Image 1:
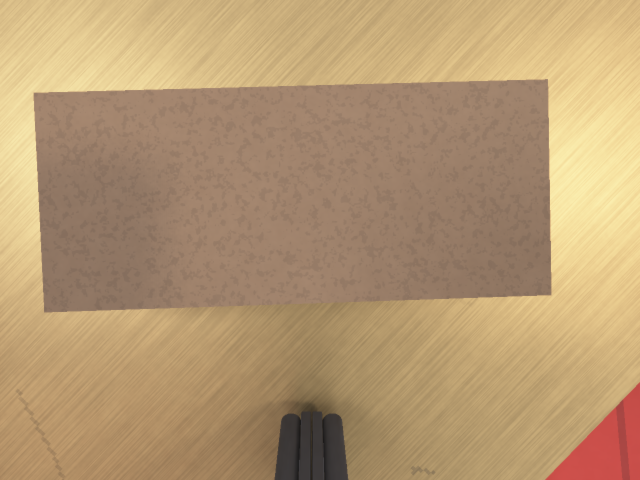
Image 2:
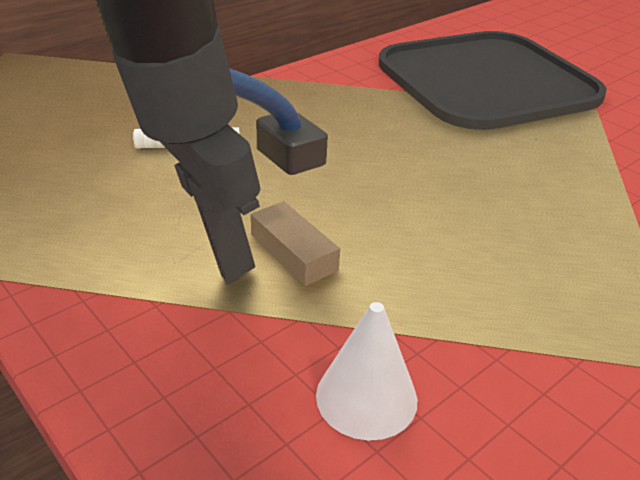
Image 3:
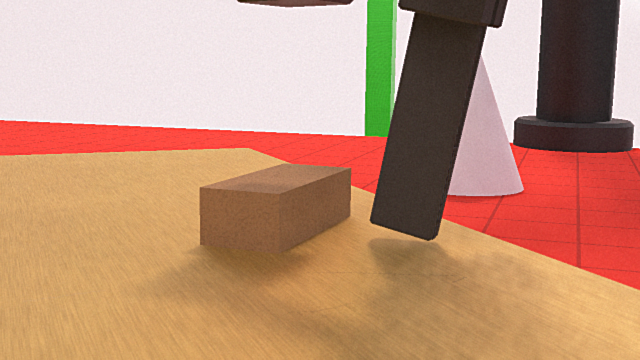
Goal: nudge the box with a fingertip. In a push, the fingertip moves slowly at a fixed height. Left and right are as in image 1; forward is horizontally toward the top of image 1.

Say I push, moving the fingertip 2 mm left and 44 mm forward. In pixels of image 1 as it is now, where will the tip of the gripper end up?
(300, 226)

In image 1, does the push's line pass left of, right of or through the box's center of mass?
Through it

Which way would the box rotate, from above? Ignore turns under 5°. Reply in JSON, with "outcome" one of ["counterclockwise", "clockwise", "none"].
{"outcome": "none"}
